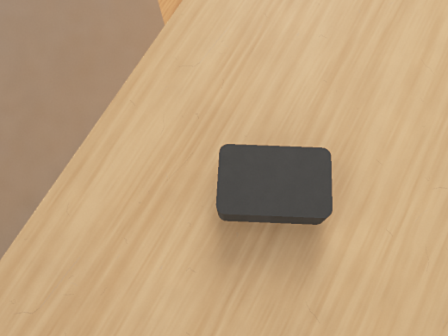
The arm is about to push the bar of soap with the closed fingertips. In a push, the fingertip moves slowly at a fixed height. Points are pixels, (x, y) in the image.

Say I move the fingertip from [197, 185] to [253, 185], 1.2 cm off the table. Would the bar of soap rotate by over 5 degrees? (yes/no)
no
